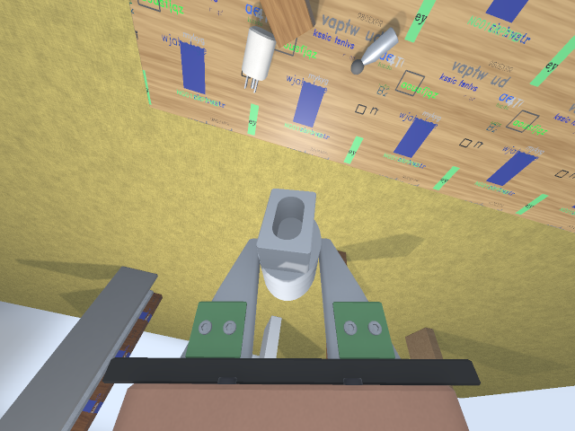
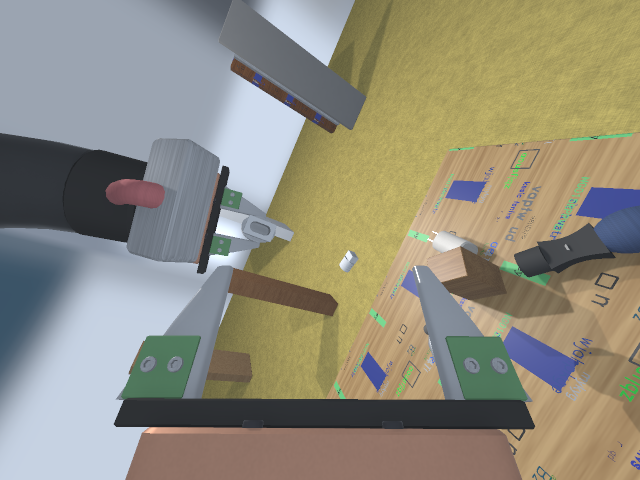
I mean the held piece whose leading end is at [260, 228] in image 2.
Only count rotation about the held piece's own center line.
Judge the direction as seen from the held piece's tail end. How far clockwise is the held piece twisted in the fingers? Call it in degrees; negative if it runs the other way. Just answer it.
-8
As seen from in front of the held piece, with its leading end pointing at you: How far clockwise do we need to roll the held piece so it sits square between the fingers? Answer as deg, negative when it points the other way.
-8
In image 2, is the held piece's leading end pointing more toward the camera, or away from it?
toward
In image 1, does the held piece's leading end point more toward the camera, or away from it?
toward
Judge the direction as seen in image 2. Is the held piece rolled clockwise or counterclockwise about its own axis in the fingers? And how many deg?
clockwise, 8°
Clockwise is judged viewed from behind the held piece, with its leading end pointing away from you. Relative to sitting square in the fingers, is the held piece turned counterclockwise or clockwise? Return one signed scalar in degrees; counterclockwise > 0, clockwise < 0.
8
